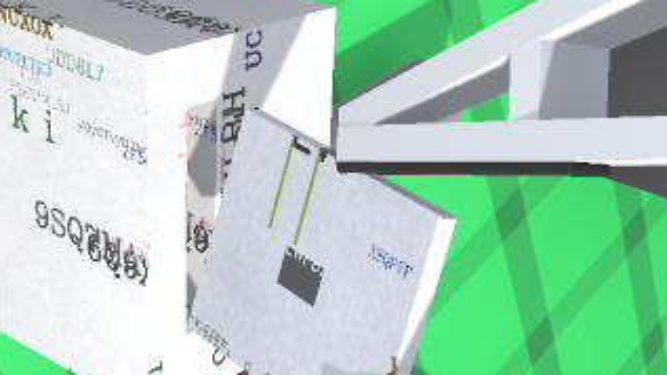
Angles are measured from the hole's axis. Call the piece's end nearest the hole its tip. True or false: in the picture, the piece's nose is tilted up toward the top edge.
True
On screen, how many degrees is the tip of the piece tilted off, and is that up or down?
6°, up
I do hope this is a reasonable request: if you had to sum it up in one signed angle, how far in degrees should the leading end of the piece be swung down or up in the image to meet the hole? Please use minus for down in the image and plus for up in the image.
-6°
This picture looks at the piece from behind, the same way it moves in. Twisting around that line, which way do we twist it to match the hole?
Counterclockwise.
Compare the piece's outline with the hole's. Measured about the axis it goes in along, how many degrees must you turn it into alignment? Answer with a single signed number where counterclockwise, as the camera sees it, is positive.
+16 degrees
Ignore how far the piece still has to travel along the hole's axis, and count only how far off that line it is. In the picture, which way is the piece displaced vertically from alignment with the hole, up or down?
Up
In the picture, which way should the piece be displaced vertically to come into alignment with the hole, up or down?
Down
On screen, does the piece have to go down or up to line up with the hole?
Down
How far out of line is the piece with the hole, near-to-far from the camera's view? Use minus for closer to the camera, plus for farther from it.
-5.6 mm
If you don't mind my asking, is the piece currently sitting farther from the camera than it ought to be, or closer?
closer
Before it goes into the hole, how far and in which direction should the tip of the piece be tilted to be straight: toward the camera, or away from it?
10° toward the camera
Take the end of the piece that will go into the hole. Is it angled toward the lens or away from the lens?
Away from the lens
